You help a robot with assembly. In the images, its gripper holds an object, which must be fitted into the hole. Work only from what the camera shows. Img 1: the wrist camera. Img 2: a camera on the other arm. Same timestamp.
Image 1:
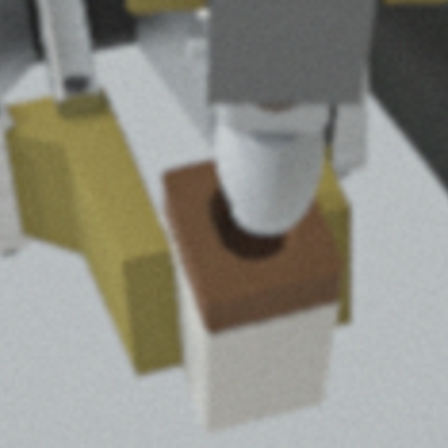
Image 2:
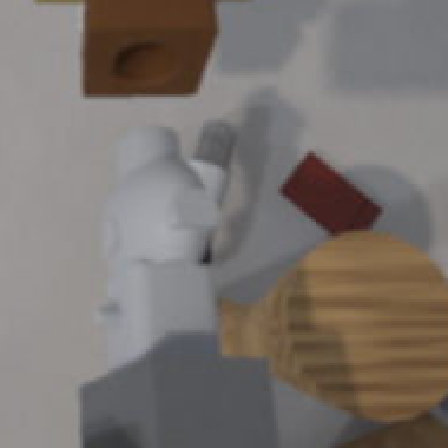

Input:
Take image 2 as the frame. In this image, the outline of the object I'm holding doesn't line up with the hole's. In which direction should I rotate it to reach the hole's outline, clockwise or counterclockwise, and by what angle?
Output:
Counterclockwise, 16°.

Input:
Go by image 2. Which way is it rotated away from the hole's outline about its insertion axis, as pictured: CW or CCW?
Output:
CW

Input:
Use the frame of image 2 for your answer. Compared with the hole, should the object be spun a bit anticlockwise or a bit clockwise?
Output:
anticlockwise

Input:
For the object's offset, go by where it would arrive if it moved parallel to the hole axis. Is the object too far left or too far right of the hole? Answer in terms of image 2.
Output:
left

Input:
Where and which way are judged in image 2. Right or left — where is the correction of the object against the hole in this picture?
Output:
Right

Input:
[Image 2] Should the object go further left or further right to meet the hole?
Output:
right

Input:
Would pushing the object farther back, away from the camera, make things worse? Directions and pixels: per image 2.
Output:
Yes

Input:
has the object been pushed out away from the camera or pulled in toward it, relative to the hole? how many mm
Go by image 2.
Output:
pushed out away from the camera, 4.6 mm

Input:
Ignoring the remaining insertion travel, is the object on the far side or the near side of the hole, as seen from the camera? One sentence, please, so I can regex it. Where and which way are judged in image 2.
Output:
It is on the far side.
